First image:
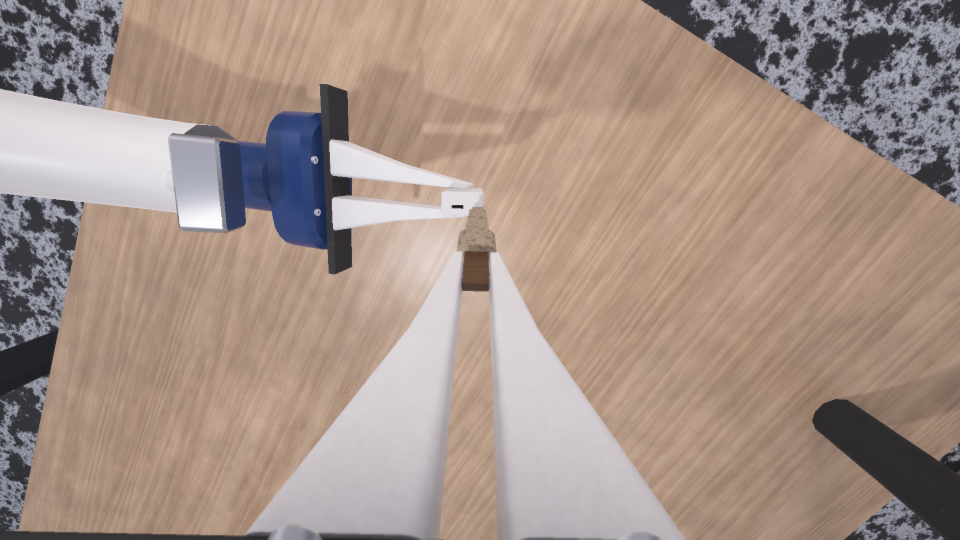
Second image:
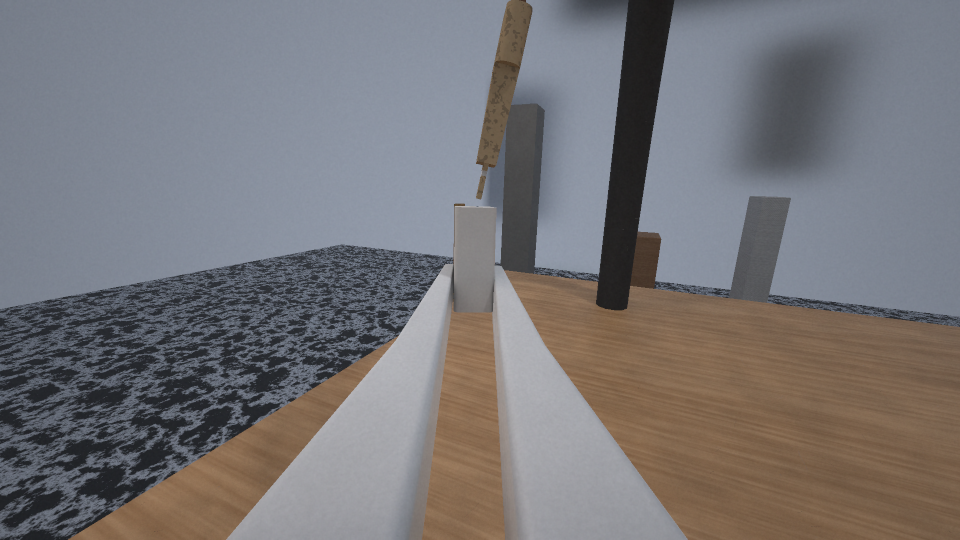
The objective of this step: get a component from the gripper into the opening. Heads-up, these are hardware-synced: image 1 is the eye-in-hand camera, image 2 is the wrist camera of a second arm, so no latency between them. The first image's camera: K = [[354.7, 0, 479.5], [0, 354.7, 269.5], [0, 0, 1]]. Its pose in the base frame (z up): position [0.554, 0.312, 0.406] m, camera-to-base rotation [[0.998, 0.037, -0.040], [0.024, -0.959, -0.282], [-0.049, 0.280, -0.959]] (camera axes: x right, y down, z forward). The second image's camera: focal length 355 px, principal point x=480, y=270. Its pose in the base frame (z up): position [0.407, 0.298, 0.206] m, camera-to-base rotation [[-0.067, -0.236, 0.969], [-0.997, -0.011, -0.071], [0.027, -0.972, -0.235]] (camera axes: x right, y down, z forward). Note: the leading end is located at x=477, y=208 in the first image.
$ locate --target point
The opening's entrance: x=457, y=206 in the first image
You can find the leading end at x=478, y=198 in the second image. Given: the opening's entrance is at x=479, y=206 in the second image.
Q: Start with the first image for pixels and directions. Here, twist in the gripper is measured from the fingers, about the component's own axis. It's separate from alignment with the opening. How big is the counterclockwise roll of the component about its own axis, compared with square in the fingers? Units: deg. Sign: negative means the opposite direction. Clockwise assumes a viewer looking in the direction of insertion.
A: 0.0
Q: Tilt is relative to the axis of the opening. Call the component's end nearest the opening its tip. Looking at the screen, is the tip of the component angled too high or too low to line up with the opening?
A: Too high
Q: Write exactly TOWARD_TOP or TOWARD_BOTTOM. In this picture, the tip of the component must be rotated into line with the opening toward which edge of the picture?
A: TOWARD_BOTTOM
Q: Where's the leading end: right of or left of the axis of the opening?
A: right
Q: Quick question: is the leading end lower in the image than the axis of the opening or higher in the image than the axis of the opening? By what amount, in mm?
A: lower, 0.6 mm
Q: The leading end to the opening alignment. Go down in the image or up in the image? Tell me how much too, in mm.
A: up, 0.6 mm
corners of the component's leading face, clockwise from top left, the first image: x=472, y=206, x=483, y=207, x=483, y=210, x=472, y=209
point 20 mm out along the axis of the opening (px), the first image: x=455, y=211
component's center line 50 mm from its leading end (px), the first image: x=476, y=242
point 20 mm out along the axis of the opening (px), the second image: x=481, y=146
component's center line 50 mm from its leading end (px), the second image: x=508, y=57
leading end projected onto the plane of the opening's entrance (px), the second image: x=478, y=206
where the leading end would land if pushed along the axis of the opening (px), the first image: x=477, y=207
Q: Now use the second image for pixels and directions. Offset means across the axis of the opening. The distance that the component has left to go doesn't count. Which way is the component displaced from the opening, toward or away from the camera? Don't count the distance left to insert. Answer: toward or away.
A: away
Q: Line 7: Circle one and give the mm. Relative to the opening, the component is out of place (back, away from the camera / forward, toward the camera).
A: Back, away from the camera, 11.9 mm
